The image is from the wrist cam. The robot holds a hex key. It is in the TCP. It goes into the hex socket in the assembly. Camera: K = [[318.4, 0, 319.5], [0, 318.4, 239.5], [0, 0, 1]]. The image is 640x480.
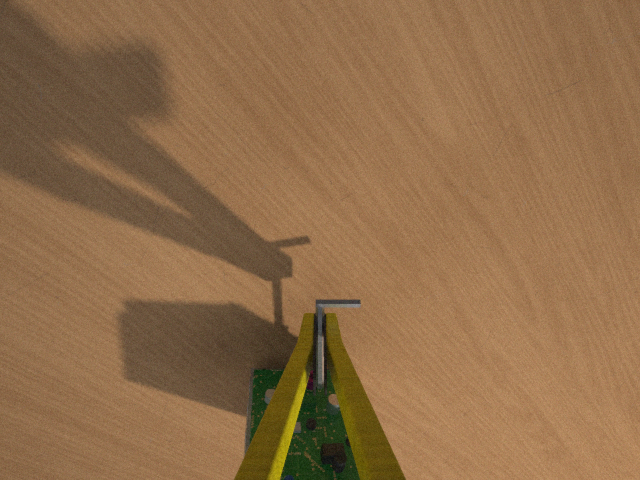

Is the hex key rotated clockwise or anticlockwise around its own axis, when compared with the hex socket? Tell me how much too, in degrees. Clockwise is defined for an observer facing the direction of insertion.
Hard to tell from this view: probably between 36° clockwise and 5° anticlockwise. A closer look or another angle would help.
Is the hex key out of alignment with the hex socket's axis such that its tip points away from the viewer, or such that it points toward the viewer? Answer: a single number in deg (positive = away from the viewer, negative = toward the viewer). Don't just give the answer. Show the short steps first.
If it were straight, the hex key would be seen about 43° from end-on
It's seen about 41° from end-on
Its tail end leans 43 - 41 = 2° toward the viewer, so its tip points away from the viewer
=> 2
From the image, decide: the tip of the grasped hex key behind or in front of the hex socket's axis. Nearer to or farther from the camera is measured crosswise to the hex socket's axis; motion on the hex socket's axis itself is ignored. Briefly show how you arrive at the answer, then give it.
Tip at (319,386), hex socket at (312,376)
Gap along the axis ≈ 2.1 mm
Pushed straight in, it lands at (319,389)
Its miss has a component of 11.2 px toward the viewer
Scale that way ≈ 1.39 px/mm
Offset = 11.2 / 1.39 = 8.1 mm
=> In front
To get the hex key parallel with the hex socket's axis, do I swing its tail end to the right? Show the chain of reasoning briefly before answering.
Tip at (319,386)
50 mm back along its center line: (319,313)
If it were straight, that would be at (335,313)
The difference has a component of 15.1 px to the left
At about 2.02 px/mm, that's 15.1 / 2.02 = 7.5 mm
Its tail end leans asin(7.5 / 50) = 9° that way, so its tip points to the right
=> Yes
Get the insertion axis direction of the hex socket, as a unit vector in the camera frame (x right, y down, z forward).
[-0.15, 0.91, 0.39]
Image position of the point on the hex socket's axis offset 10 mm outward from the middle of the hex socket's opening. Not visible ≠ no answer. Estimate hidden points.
(315,363)
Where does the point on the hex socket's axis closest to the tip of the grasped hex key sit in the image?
(313,373)
